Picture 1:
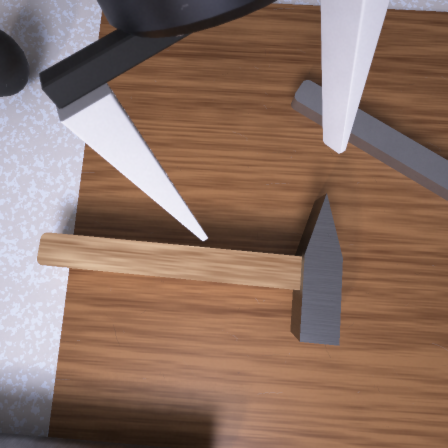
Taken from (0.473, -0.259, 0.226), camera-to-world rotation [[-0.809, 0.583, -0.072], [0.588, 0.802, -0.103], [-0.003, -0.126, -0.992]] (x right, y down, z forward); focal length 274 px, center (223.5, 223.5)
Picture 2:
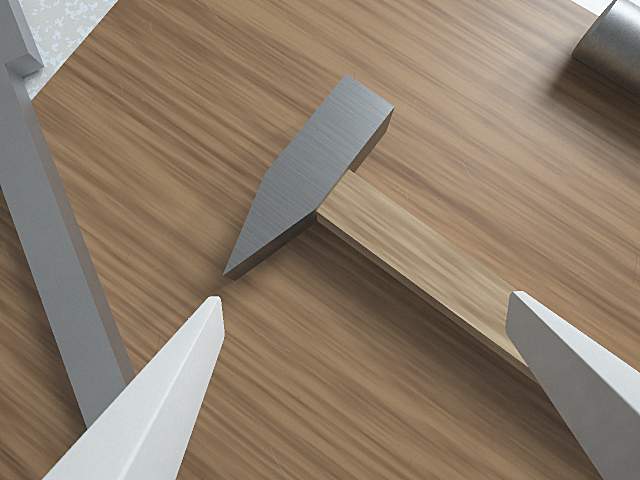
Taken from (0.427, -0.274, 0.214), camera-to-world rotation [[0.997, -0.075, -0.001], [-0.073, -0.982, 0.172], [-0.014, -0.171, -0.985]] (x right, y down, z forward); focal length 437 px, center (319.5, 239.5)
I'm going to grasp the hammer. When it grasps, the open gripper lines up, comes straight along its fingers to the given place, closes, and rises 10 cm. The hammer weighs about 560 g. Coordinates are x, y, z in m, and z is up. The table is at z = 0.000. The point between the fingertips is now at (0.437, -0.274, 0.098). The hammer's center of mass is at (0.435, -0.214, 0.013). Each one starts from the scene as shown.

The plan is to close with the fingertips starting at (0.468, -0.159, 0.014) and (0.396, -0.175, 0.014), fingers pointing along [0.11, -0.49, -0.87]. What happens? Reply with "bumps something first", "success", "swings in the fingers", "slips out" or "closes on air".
slips out

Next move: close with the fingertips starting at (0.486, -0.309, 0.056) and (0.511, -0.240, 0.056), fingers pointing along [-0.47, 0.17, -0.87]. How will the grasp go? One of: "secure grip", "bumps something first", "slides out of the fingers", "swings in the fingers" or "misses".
misses
